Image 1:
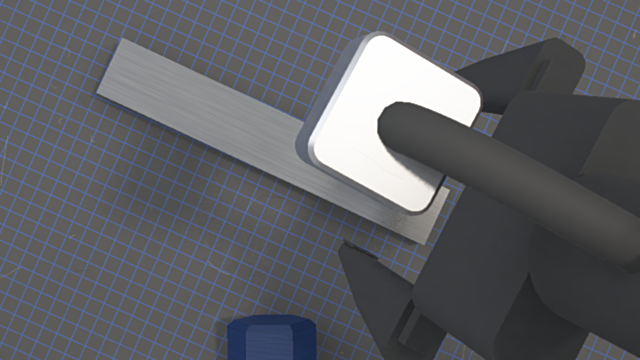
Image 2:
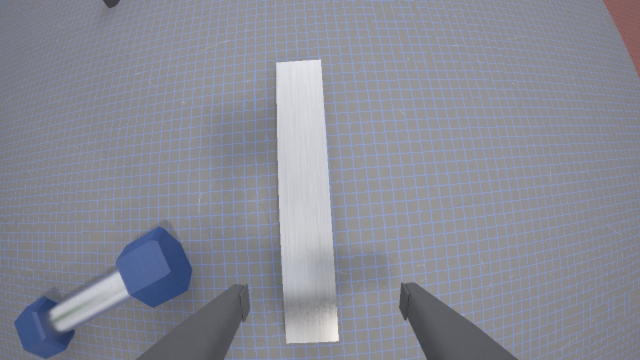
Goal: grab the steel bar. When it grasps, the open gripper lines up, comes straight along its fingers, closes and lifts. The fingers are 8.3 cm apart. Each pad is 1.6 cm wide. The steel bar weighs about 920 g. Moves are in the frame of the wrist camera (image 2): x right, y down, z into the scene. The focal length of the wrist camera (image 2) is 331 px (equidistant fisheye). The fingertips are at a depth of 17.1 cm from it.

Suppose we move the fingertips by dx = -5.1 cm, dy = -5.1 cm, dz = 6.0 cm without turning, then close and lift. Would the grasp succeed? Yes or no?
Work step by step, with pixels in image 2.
Open fingertips: (197, 197) and (309, 197)
Their height above the table: 0.6 cm
Way in: a finger hits the steel bar at (309, 212).
Answer: No

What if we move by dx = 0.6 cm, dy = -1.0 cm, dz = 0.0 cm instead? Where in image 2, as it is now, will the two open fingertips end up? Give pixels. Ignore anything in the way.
(259, 280) and (411, 278)

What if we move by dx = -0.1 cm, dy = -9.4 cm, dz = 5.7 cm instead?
(263, 137) and (381, 136)

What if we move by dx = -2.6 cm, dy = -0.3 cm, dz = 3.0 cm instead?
(219, 274) and (348, 275)

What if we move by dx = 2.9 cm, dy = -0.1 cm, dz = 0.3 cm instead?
(302, 294) and (447, 287)

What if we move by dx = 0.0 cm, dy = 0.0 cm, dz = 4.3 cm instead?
(262, 275) and (385, 273)

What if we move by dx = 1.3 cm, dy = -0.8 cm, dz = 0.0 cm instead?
(272, 283) and (423, 279)

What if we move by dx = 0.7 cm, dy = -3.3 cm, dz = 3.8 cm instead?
(270, 229) and (398, 227)

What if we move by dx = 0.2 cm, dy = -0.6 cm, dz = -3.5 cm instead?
(236, 309) and (421, 306)
